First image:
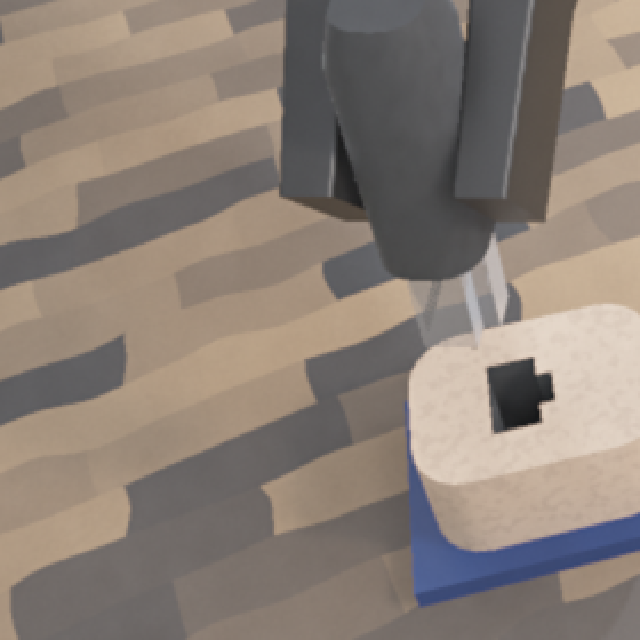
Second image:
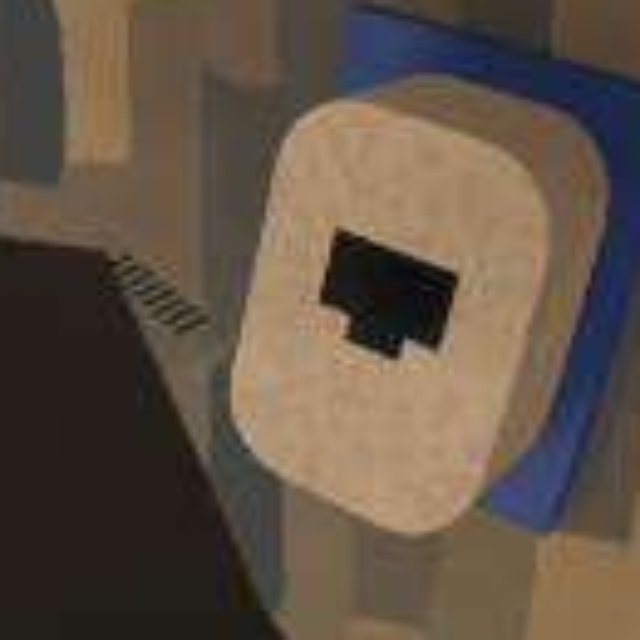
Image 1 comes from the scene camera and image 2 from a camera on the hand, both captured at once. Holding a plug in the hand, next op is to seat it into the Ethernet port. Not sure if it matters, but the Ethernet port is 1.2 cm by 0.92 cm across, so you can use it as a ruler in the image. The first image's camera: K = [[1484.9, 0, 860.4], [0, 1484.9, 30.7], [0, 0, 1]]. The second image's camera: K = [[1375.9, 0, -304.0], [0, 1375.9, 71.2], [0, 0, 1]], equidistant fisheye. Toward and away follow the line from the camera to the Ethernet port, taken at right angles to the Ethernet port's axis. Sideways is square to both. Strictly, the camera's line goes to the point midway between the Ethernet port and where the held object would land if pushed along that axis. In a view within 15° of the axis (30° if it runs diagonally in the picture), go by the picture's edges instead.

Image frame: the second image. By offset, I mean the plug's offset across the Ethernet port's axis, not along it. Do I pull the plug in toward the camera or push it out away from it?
Pull it in toward the camera, 2.6 mm.

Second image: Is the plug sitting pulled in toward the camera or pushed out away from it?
Pushed out away from the camera, 2.6 mm.

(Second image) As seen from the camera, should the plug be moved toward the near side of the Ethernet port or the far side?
near

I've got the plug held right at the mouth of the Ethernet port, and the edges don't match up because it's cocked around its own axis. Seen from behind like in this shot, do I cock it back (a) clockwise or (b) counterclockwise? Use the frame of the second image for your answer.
b

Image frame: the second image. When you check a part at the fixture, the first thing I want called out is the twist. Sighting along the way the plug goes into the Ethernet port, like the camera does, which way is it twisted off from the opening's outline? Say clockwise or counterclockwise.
clockwise

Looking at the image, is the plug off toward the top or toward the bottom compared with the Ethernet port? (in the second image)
It's off toward the top of the image.

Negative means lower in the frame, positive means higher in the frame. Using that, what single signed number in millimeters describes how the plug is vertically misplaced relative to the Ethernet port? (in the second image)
+6.2 mm

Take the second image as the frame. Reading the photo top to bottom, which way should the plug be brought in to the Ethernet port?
Toward the bottom
